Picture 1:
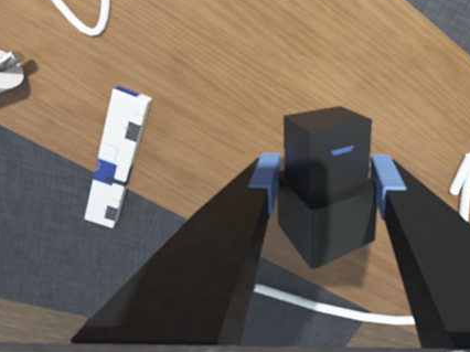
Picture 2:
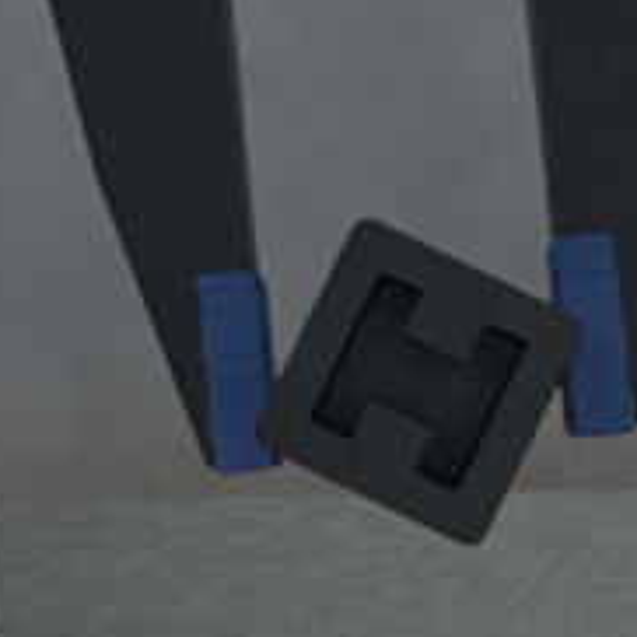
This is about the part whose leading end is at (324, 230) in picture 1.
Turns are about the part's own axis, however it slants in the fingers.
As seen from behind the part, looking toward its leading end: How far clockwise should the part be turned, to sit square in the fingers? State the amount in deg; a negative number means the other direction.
32
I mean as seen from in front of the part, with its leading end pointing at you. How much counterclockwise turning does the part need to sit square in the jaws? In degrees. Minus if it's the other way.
32
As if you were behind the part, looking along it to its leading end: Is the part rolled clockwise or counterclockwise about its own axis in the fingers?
Counterclockwise
